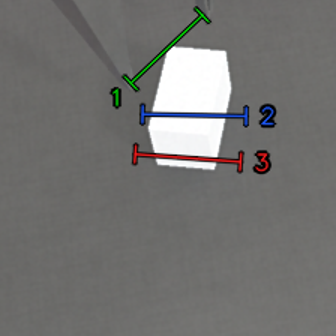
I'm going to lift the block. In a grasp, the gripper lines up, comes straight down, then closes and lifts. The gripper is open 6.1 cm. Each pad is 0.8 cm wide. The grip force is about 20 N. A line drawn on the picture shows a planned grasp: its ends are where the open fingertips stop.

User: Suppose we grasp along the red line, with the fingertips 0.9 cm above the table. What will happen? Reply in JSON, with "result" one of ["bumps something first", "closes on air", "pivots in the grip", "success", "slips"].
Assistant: {"result": "success"}
